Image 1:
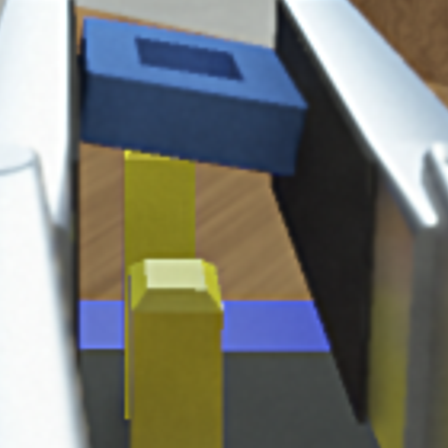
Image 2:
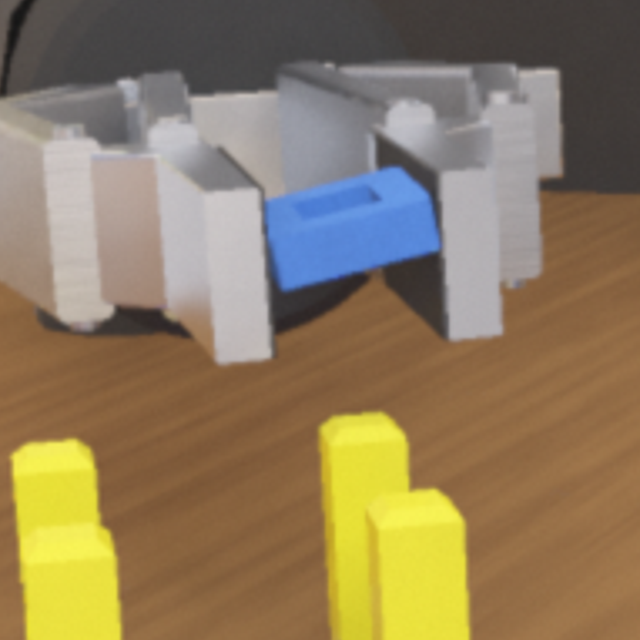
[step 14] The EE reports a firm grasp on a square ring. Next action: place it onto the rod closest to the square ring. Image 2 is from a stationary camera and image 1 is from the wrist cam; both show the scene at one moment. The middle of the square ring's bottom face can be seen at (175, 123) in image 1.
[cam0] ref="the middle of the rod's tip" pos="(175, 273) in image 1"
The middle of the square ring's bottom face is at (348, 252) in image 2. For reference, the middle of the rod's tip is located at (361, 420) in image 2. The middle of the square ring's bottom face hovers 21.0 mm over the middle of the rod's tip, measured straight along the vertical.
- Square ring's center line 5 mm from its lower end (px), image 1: (183, 77)
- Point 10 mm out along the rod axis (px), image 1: (175, 190)
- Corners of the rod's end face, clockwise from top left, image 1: (145, 259), (201, 259), (206, 288), (147, 288)
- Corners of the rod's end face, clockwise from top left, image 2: (333, 417), (382, 412), (390, 424), (340, 428)
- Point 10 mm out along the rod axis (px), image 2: (357, 346)
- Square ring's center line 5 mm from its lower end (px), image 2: (339, 217)
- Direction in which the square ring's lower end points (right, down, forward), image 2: [0.19, 0.93, 0.30]
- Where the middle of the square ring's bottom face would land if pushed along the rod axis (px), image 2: (356, 407)
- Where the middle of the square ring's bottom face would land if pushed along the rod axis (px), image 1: (174, 310)
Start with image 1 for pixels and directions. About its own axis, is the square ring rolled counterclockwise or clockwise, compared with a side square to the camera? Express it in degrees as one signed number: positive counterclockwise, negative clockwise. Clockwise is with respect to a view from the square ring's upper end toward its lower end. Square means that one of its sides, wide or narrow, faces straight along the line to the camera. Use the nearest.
9
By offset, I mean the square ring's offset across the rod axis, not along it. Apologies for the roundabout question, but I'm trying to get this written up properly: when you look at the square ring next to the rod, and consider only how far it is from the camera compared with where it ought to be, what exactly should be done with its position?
Move it farther from the camera
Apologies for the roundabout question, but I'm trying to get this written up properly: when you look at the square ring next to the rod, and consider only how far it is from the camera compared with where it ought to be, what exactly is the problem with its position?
It's too close to the camera
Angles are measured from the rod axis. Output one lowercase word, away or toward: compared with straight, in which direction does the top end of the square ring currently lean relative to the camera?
away
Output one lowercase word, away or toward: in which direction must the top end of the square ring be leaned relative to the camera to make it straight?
toward
